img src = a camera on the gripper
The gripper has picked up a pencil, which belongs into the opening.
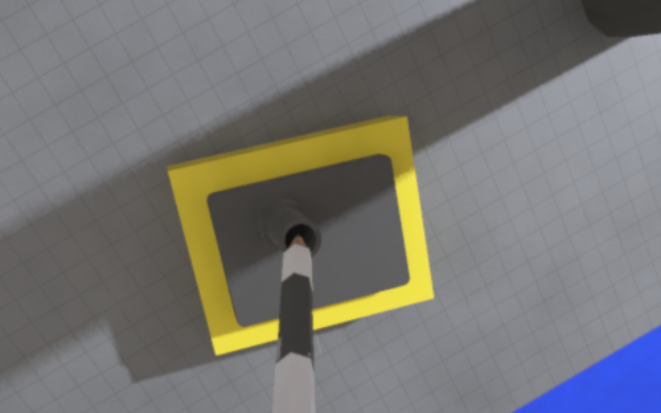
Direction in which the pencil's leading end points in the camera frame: [0.01, -0.46, 0.89]

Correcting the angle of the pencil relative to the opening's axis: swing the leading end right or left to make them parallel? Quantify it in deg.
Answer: 11° left

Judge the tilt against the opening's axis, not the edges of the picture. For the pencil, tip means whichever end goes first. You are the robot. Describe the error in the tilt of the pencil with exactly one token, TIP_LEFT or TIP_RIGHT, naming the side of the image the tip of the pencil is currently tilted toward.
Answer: TIP_RIGHT

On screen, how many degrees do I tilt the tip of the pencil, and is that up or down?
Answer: 10°, down
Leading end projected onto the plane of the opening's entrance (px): [298, 235]
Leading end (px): [298, 235]

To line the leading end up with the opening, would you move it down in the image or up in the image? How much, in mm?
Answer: 2 mm down

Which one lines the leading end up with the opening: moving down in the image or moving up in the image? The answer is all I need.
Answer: Down
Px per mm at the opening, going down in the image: 3.0
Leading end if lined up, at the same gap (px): [300, 240]
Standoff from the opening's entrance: 0 mm
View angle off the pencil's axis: 21°

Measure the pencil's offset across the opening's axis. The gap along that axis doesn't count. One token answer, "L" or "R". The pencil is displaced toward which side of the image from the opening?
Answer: L
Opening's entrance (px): [300, 240]
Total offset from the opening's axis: 2 mm
